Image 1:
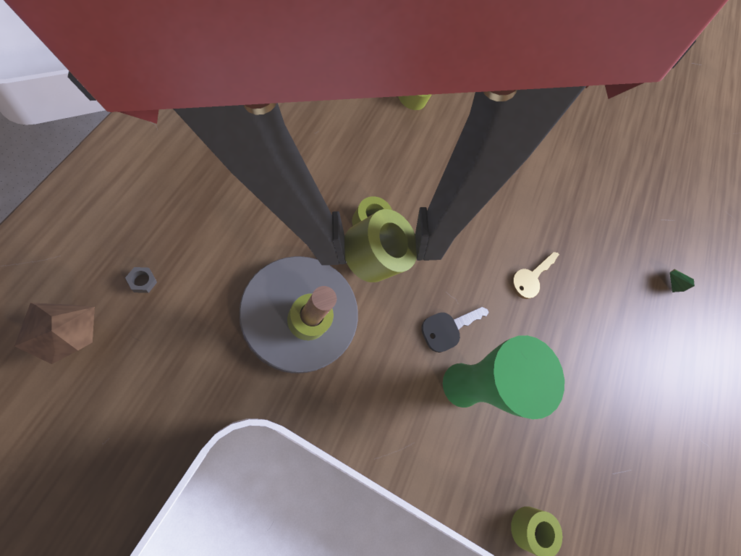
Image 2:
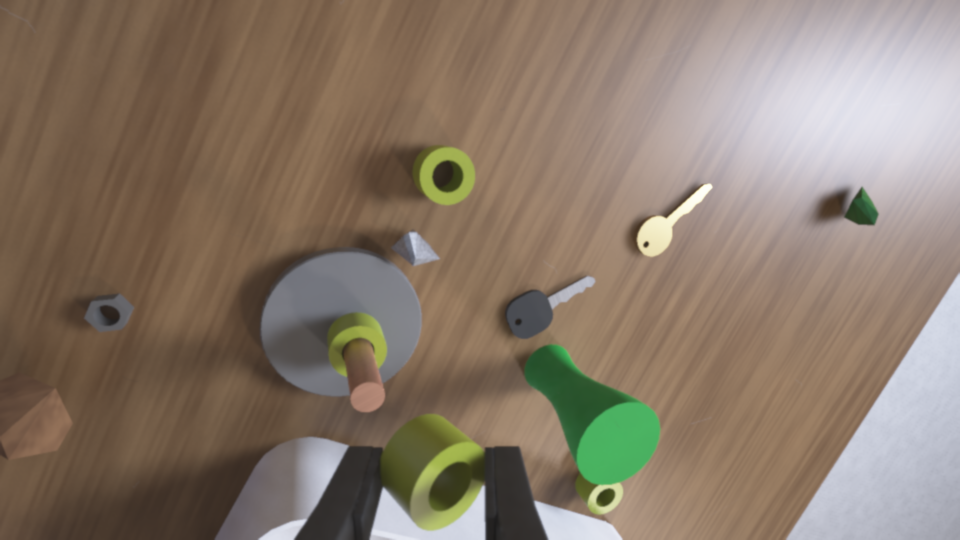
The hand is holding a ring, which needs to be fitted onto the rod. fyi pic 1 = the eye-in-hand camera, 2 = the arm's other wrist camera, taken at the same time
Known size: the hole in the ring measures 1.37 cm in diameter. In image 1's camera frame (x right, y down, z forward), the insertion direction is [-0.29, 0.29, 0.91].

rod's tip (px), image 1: (324, 298)
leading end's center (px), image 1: (367, 253)
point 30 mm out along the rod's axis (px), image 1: (337, 279)
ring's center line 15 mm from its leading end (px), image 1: (392, 240)
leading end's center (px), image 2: (416, 453)
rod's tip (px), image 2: (368, 397)
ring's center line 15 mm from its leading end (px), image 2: (448, 484)
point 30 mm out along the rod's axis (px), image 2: (379, 449)
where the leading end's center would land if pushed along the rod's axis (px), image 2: (391, 375)
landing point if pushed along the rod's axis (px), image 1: (342, 284)
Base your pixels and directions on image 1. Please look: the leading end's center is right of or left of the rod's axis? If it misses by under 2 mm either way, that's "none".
right
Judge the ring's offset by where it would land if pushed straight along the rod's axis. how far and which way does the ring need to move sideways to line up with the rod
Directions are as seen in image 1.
8.6 mm left
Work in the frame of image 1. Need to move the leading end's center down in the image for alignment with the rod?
yes
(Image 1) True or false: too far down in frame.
False
